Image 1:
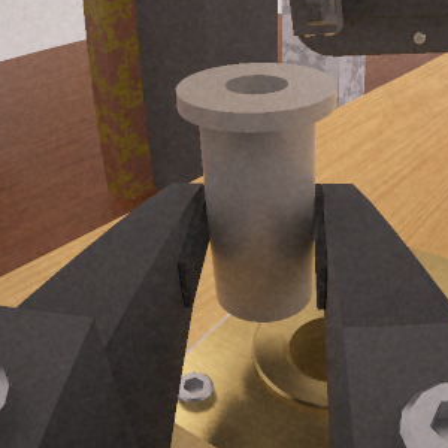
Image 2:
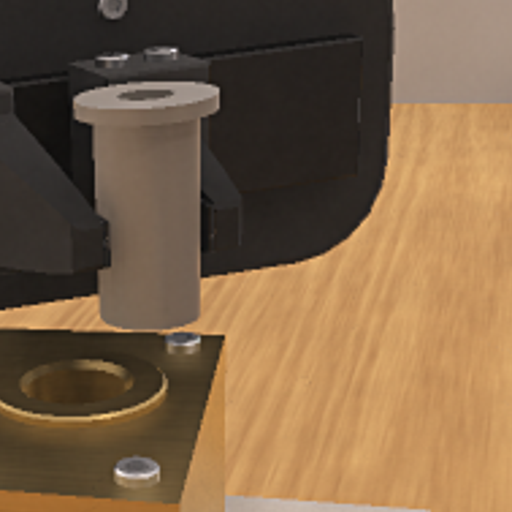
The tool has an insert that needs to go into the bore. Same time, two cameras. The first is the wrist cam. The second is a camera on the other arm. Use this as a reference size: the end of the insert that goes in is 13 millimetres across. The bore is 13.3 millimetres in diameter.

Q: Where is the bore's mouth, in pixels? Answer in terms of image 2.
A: [76, 381]
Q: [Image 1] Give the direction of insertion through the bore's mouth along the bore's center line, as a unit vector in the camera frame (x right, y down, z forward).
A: [0.00, 0.93, 0.37]
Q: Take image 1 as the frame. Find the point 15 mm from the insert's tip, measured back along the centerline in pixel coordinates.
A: [260, 193]
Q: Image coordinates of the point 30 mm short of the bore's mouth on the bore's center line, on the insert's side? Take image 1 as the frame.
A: [345, 151]
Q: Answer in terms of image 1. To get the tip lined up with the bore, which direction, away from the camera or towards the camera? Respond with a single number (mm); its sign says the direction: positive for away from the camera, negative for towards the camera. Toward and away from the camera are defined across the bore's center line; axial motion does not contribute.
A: -1.8
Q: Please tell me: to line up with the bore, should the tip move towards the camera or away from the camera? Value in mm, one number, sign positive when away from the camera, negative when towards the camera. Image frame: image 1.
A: -1.8
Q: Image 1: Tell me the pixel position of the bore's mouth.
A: [335, 342]
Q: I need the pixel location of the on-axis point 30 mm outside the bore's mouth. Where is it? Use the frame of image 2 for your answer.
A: [66, 160]
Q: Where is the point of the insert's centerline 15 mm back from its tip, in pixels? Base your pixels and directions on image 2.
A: [147, 202]
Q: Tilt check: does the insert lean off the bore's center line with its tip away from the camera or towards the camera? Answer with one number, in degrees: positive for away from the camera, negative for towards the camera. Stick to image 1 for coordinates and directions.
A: 0
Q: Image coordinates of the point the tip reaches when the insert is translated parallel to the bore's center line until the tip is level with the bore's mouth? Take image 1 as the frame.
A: [266, 334]
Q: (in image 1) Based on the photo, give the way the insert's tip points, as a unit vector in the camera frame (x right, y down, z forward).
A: [0.00, 0.93, 0.37]
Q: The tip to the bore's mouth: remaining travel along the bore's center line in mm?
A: 8.6 mm
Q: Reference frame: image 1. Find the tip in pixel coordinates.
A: [264, 289]
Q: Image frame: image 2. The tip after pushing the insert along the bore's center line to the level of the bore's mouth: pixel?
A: [151, 374]
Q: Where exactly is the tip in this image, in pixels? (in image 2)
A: [149, 313]
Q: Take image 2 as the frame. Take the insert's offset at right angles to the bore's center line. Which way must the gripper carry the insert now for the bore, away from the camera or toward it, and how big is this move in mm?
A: Toward the camera, 1.7 mm.
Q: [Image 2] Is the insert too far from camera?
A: Yes
